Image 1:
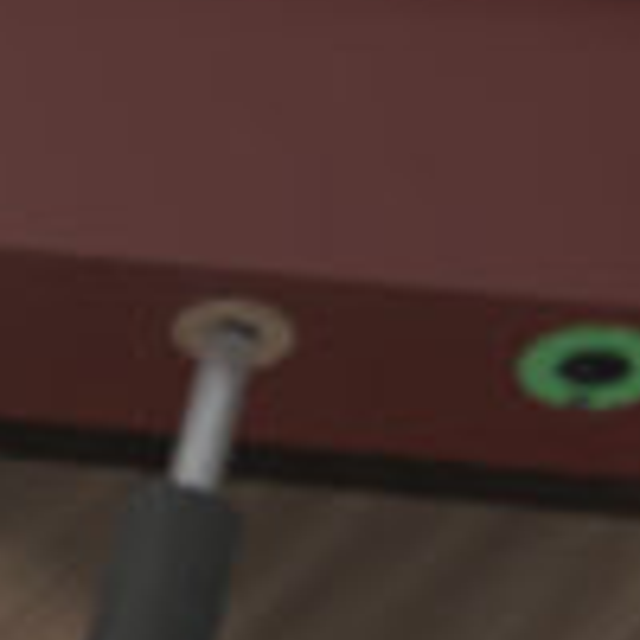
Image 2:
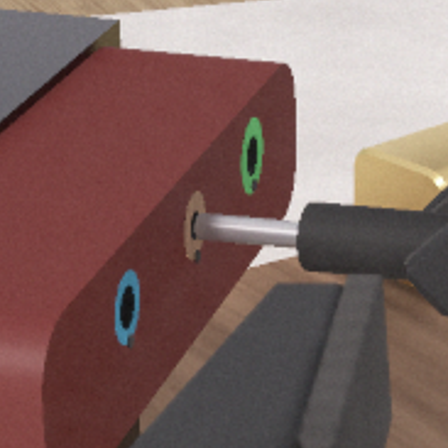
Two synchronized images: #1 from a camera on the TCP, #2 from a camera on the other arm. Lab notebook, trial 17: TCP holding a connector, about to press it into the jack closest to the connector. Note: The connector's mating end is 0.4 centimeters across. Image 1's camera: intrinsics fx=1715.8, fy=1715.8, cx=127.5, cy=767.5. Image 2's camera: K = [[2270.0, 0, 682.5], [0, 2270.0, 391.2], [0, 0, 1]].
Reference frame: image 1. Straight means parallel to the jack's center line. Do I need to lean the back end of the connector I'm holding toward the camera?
No.
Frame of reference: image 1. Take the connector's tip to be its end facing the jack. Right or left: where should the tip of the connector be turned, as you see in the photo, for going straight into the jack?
left
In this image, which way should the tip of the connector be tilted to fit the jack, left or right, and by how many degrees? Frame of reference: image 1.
Left, 8 degrees
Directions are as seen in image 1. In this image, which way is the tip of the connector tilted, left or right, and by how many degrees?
Right, 8 degrees
